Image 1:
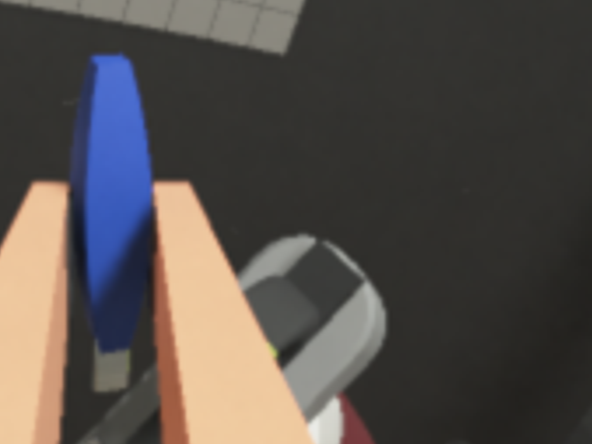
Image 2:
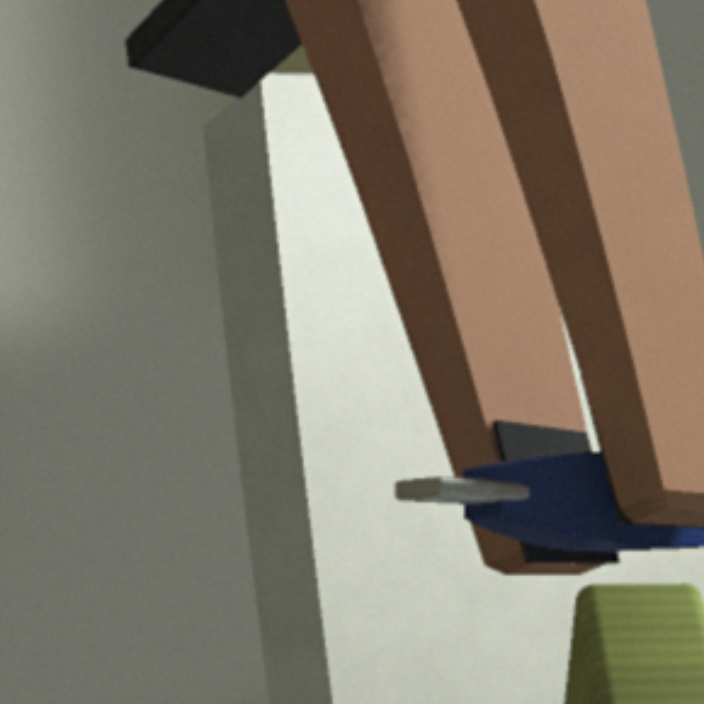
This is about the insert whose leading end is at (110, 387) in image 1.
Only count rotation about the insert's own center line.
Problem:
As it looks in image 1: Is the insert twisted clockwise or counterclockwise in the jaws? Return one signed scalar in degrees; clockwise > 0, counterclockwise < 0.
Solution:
-16
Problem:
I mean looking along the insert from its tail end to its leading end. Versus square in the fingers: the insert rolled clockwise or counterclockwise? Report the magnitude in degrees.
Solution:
Counterclockwise, 16°
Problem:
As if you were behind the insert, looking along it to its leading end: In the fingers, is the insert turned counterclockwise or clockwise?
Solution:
Counterclockwise
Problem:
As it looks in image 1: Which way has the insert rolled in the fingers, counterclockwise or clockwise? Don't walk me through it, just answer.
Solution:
Counterclockwise
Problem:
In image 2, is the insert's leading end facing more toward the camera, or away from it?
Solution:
Toward
